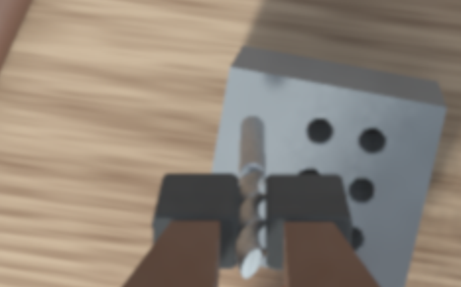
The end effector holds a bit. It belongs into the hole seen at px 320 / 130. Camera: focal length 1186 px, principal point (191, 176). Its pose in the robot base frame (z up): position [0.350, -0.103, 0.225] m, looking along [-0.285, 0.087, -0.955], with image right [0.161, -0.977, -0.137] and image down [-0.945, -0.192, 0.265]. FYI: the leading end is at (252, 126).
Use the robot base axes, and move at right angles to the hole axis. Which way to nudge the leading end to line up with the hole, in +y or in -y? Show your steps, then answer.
Move right ≈ 11.2 mm, along [0.16, -0.99, 0.00]
Move down in the image ≈ 1.8 mm, along [-0.99, -0.16, 0.00]
y: 11.2 × -0.99 + 1.8 × -0.16 = -11.4 mm
So: -y
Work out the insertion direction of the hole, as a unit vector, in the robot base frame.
[0.00, 0.00, -1.00]
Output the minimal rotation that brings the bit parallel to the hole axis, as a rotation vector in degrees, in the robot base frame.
[-5, 2, 0]
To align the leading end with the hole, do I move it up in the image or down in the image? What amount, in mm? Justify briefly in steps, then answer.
Leading end at (252, 126), hole at (320, 130)
Gap along the axis ≈ 6.2 mm
Pushed straight in, it lands at (255, 118)
Its miss has a component of 10.2 px up in the image
Scale that way ≈ 5.6 px/mm
Offset = 10.2 / 5.6 = 1.8 mm
So: 1.8 mm down
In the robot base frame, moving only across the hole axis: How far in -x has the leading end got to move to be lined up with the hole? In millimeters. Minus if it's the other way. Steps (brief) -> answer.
Move right ≈ 11.2 mm, along [0.16, -0.99, 0.00]
Move down in the image ≈ 1.8 mm, along [-0.99, -0.16, 0.00]
x: 11.2 × 0.16 + 1.8 × -0.99 = 0.0 mm
So: 0.0
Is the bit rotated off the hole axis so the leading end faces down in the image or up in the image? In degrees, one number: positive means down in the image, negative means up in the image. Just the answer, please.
-3
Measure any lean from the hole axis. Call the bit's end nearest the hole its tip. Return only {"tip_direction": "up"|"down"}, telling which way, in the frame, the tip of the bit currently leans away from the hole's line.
{"tip_direction": "up"}
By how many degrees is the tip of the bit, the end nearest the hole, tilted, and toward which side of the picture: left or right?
5° to the left
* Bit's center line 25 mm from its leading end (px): (252, 172)
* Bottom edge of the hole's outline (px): (319, 143)
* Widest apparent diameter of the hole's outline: 27 px
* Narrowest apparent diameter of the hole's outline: 26 px
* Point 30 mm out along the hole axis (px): (313, 176)
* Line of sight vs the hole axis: 13 degrees
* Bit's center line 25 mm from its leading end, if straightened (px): (237, 164)
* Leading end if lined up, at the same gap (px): (318, 139)
